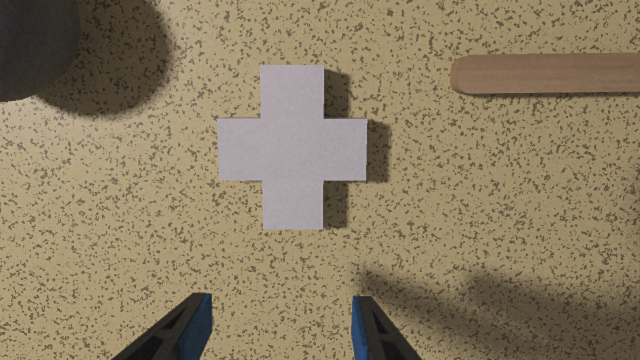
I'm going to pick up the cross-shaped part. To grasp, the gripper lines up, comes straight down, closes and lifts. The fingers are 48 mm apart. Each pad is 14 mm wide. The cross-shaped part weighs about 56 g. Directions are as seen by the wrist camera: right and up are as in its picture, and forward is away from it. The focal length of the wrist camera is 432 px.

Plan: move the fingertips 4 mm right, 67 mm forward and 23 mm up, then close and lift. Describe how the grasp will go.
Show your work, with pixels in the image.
Open fingertips: (253, 224) and (349, 227)
Their height above the table: 12 mm
Way in: clear.
The fingers overlap it by 6 mm from their tips.
Width at the pads: 29 mm
Once gripped, the pads press on it head-on.
Weight: about 56 g
Center of mass: (293, 148), 37 mm horizontally from the middle of where it's gripped
The pads can hold that.
Answer: It's held firmly, and lifts cleanly.

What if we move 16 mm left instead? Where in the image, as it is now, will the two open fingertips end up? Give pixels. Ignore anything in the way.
(165, 311) and (304, 314)

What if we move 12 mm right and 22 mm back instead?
(236, 334) and (398, 337)
